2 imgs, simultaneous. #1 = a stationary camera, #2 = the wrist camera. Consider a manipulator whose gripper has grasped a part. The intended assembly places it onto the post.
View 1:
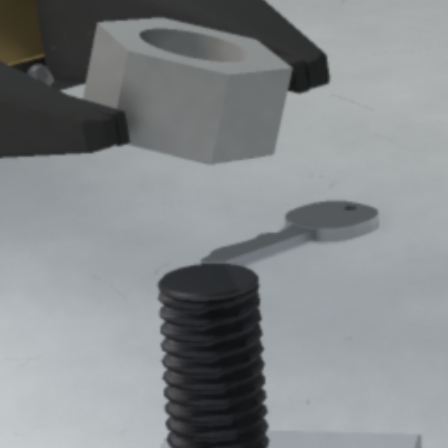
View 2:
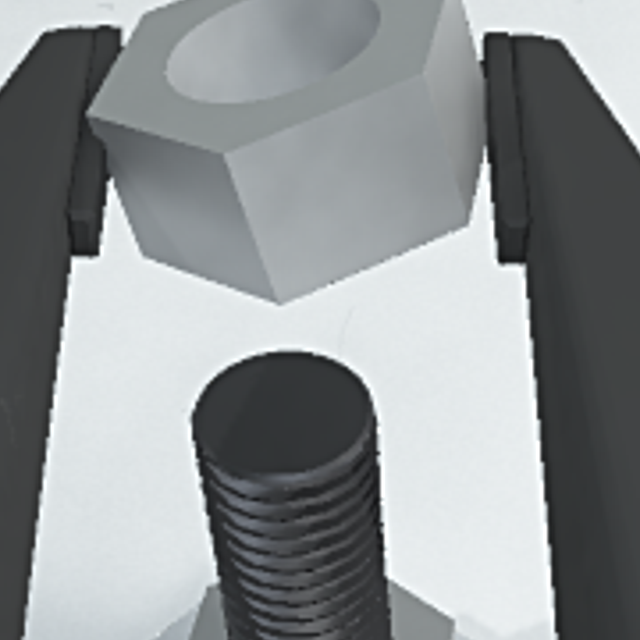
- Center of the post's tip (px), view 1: [208, 278]
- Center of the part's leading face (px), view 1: [176, 132]
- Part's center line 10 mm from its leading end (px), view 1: [189, 68]
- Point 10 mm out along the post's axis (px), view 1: [204, 215]
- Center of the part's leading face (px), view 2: [322, 188]
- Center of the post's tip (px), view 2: [282, 411]
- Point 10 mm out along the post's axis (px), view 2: [273, 331]
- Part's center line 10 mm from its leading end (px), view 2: [286, 81]
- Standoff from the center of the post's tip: 2.41 cm
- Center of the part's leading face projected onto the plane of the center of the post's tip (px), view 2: [339, 394]
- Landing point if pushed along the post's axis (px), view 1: [186, 287]
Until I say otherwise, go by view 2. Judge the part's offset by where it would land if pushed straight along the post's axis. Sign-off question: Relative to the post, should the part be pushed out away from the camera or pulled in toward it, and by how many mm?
In toward the camera, 1.4 mm
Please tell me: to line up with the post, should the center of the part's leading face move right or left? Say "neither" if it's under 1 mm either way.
Left
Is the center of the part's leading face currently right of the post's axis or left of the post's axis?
Right
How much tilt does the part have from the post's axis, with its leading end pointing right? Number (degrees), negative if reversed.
11
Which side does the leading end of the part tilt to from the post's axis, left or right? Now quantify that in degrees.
Right, 11°
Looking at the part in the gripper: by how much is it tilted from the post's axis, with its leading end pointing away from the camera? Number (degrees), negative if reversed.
-9
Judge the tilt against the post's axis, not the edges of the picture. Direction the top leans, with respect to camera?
Away from the camera.
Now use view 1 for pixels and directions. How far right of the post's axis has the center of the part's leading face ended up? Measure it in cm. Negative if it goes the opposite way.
-0.33
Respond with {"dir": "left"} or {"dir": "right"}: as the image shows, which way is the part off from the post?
{"dir": "left"}
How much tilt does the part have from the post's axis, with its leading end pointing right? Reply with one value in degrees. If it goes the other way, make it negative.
-15
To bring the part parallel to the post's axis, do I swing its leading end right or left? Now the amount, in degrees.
Right, 15°
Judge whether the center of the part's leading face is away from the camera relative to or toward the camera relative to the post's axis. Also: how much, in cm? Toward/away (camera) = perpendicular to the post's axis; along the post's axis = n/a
Toward, 0.39 cm
